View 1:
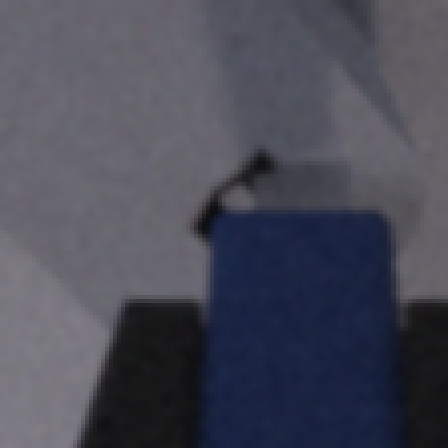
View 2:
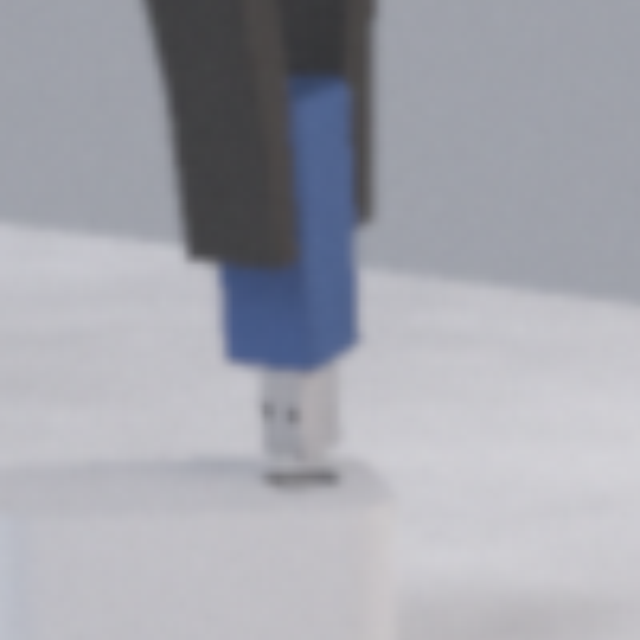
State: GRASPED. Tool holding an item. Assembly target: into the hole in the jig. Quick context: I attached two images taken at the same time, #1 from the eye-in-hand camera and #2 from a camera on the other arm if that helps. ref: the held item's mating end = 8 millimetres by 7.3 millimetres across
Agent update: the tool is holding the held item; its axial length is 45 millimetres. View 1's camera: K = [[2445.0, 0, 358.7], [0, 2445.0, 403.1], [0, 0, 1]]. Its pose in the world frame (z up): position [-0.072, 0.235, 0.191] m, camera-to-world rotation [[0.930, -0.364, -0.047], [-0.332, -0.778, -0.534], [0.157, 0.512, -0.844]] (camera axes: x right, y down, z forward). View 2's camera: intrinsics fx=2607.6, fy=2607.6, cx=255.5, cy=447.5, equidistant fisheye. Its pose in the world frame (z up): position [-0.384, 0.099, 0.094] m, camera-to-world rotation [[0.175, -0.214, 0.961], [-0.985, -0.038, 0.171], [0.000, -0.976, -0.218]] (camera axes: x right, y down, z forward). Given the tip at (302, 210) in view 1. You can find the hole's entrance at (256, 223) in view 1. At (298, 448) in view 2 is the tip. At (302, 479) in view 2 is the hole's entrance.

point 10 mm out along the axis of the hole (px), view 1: (272, 283)
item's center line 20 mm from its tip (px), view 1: (302, 342)
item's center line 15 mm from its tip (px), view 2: (291, 330)
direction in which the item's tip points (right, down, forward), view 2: [0.06, 0.94, 0.34]
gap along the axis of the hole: 2.9 mm
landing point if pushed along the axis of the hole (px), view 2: (298, 472)
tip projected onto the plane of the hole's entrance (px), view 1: (297, 193)
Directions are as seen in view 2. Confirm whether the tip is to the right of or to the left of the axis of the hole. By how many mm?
0.5 mm left
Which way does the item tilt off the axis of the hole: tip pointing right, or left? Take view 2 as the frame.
right
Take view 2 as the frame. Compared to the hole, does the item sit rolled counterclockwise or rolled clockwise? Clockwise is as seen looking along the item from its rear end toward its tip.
clockwise
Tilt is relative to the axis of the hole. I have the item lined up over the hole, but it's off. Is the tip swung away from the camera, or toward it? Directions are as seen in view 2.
Away from the camera.
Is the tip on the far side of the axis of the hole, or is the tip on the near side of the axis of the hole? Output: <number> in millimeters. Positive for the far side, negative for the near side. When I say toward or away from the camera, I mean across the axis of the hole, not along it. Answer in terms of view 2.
4.0
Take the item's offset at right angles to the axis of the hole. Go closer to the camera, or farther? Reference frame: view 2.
Closer.
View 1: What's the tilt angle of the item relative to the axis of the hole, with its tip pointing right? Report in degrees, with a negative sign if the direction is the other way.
8
